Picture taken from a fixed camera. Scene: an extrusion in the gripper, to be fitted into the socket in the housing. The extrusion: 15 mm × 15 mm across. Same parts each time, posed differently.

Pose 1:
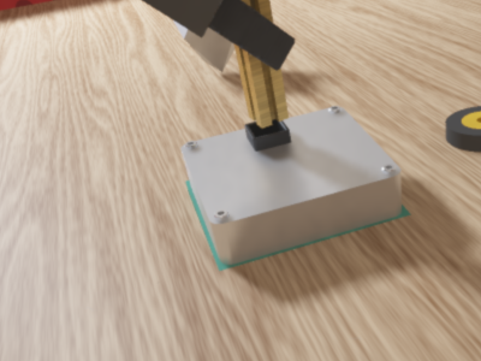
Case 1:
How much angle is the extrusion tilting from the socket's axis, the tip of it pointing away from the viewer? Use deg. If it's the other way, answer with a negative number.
+1.6
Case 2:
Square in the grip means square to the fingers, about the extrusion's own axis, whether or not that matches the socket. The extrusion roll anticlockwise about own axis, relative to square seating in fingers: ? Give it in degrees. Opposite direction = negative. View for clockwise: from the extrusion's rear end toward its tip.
-1.5
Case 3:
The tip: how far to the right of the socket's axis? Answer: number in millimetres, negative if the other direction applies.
+2
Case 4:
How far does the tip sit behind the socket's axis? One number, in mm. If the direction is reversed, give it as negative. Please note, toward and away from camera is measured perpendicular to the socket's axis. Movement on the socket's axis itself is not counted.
-1
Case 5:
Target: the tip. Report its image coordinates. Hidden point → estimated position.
(268, 117)
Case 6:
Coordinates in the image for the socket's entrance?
(266, 126)
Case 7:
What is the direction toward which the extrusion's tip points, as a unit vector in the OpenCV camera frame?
[0.10, 0.74, 0.66]
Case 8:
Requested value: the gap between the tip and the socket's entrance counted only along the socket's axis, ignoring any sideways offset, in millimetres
5 mm

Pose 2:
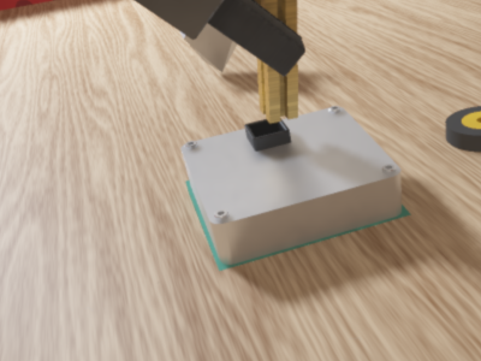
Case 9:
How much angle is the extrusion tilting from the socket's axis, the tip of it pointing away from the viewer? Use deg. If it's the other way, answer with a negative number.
+2.9
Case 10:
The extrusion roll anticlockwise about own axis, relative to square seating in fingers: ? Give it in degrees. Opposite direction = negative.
+12.4
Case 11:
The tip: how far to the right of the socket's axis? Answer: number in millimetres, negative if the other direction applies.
+7
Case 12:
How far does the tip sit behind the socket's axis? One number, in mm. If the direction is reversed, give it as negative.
+1
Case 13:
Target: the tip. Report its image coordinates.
(278, 113)
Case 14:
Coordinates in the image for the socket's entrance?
(266, 126)
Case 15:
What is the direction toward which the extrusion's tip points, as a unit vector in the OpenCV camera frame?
[-0.03, 0.74, 0.67]
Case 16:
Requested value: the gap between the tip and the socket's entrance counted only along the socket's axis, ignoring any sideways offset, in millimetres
5 mm

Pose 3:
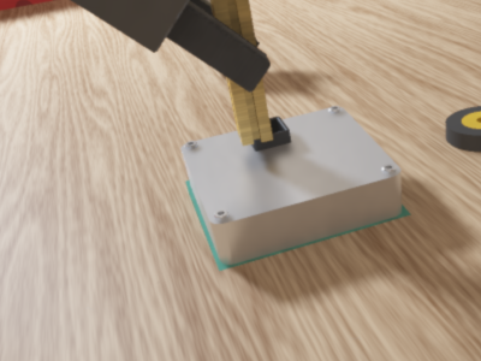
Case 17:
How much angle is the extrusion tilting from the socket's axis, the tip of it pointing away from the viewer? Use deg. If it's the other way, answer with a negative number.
0.0
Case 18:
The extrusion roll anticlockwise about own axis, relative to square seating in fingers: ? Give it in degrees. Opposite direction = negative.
0.0
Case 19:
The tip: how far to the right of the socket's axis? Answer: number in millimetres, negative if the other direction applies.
-6
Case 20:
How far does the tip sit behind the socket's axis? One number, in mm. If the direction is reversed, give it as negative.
-9
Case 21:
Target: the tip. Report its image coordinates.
(255, 136)
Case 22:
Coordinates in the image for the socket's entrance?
(266, 126)
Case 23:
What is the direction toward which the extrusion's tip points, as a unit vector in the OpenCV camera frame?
[0.09, 0.76, 0.64]
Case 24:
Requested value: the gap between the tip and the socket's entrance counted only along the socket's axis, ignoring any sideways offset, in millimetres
0 mm

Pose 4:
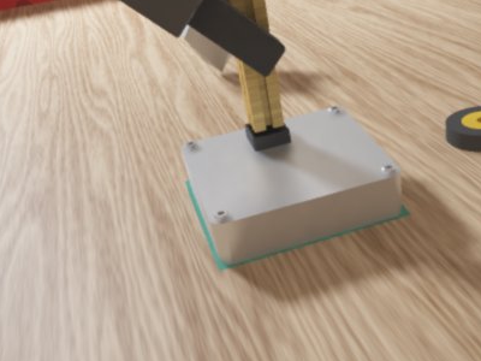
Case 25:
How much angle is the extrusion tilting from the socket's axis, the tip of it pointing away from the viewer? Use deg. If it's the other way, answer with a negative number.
0.0
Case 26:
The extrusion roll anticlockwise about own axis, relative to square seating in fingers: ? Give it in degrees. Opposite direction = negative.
0.0
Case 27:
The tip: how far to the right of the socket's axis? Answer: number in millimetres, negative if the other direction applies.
0
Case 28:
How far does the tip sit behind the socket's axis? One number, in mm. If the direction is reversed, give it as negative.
0
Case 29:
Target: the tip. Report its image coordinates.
(265, 122)
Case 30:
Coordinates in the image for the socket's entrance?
(266, 126)
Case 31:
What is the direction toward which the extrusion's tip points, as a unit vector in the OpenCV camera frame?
[0.09, 0.76, 0.64]
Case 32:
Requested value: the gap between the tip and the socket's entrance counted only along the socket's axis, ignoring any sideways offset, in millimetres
2 mm

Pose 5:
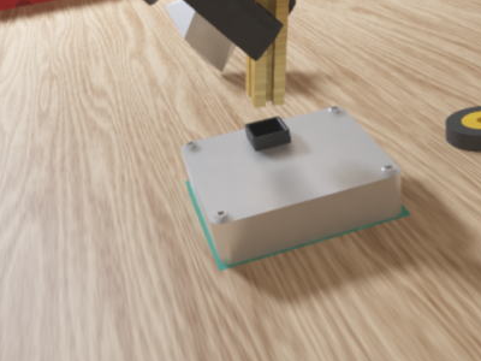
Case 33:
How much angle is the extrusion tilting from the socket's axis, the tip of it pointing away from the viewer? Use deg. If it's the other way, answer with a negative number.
+9.9
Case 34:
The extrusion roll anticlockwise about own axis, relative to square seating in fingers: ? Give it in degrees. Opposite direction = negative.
+29.5
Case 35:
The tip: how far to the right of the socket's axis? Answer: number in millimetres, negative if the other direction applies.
+2
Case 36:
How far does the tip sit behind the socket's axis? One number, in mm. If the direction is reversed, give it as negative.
+1
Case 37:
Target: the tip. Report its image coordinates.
(265, 97)
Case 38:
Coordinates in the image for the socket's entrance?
(266, 126)
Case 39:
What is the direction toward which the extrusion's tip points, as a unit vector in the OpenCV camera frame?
[-0.10, 0.66, 0.74]
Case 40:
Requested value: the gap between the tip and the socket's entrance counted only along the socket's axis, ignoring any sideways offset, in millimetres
15 mm

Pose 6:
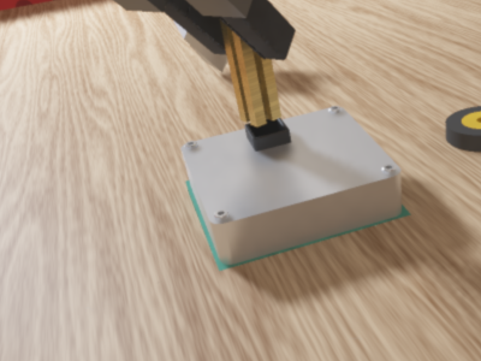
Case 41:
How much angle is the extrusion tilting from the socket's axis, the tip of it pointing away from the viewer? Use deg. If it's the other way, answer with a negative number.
-4.9
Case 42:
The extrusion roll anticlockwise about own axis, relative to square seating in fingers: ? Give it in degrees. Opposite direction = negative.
-17.8
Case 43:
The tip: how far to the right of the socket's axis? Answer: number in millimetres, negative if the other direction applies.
-2
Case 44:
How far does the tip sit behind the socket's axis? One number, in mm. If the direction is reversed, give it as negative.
+2
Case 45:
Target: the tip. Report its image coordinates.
(261, 118)
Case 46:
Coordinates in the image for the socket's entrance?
(266, 126)
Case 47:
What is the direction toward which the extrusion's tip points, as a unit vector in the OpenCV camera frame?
[0.12, 0.81, 0.57]
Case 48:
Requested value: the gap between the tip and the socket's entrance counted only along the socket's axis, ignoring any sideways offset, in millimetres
4 mm

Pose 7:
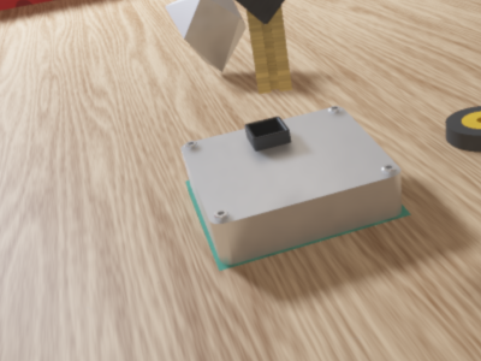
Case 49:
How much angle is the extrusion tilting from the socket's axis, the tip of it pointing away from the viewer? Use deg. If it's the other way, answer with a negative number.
-7.4
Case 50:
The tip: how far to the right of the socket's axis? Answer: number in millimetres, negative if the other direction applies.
+7
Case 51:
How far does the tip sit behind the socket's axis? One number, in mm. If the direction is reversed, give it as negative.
-19
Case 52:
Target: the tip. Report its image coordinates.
(274, 87)
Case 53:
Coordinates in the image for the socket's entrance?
(266, 126)
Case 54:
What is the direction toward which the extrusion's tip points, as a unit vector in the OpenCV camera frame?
[0.09, 0.84, 0.54]
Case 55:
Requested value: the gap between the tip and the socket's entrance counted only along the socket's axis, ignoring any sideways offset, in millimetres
27 mm

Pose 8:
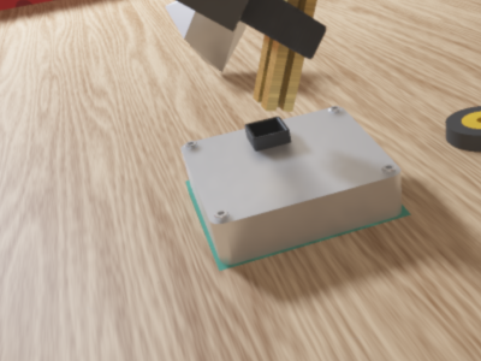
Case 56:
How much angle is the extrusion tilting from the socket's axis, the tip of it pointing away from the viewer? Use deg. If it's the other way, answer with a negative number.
-2.0
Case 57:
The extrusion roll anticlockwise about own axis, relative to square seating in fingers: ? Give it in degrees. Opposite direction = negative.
+1.3
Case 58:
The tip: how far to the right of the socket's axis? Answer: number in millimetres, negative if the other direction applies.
+5
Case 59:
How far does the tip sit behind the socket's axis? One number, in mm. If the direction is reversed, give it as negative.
+1
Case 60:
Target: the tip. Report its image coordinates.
(272, 104)
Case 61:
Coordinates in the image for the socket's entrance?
(266, 126)
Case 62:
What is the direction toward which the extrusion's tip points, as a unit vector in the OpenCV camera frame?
[-0.25, 0.79, 0.56]
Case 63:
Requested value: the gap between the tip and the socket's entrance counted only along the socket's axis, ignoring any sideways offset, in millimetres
11 mm
